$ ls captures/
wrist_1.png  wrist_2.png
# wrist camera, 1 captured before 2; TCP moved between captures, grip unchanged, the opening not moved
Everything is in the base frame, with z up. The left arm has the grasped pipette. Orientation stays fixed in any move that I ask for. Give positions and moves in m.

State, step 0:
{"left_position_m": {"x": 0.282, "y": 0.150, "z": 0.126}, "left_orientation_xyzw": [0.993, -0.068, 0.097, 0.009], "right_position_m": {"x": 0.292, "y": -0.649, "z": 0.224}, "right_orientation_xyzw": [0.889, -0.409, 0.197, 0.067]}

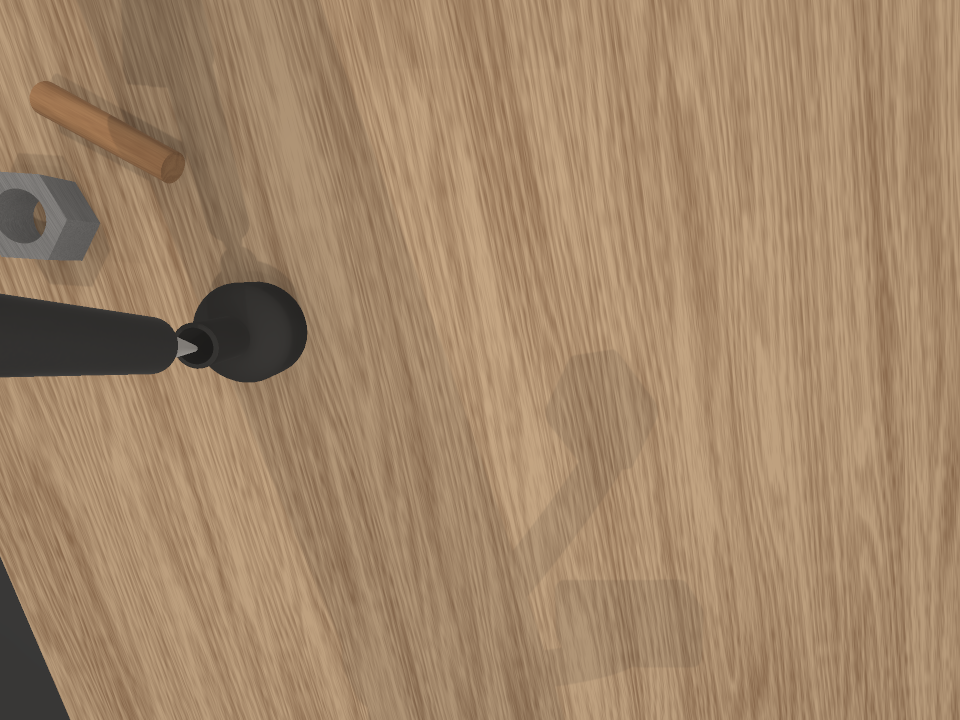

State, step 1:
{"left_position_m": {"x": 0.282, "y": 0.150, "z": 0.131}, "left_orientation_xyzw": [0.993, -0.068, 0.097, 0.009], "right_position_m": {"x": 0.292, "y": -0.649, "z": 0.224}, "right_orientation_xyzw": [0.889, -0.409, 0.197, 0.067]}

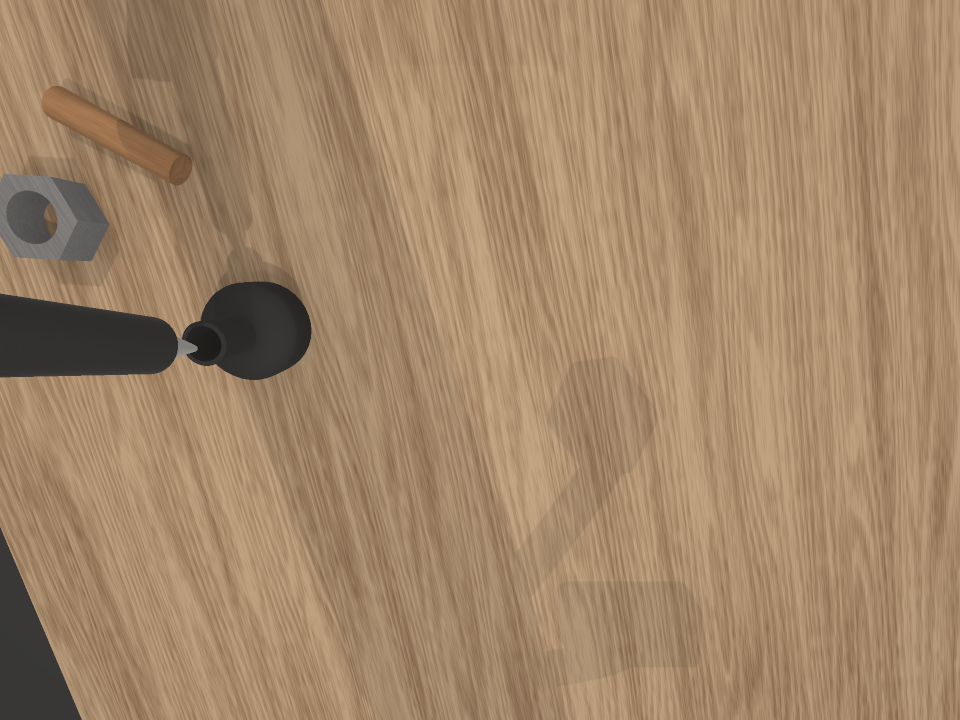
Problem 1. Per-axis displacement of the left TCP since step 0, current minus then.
{"x": 0.000, "y": 0.000, "z": 0.005}
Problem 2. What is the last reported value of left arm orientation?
[0.993, -0.068, 0.097, 0.009]
